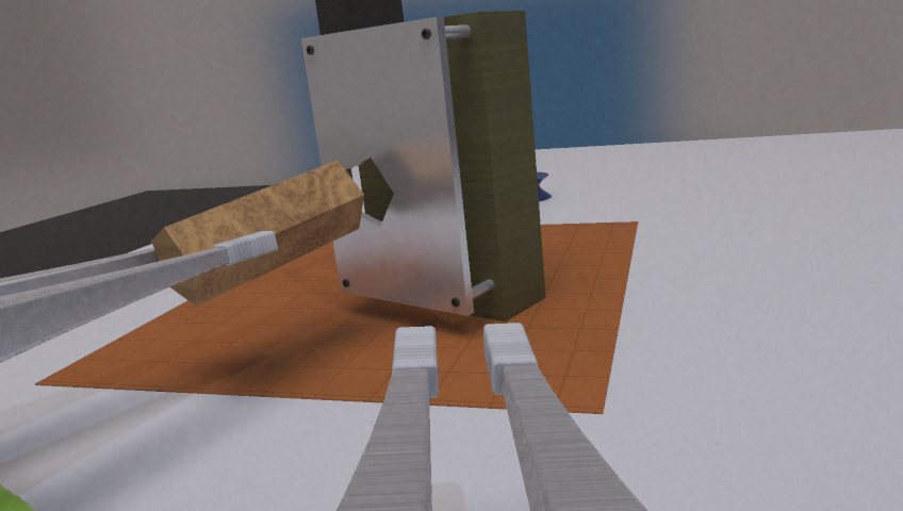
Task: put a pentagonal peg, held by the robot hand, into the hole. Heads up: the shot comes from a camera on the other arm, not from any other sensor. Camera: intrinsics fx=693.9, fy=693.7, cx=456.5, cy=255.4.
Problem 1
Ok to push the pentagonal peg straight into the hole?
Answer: Not yet. Tilt the pentagonal peg's tail end 6 degrees up in the image and 7 degrees toward the camera, pivoting on its tip. Roll it 5 degrees clockwise, as seen from its tail end. Move the pentagonal peg 1.8 mm down in the image. Then guide it straight in.
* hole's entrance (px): (367, 192)
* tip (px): (341, 195)
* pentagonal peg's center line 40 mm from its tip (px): (262, 229)
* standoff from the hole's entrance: 14.5 mm
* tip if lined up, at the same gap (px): (343, 199)
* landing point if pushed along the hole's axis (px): (366, 188)
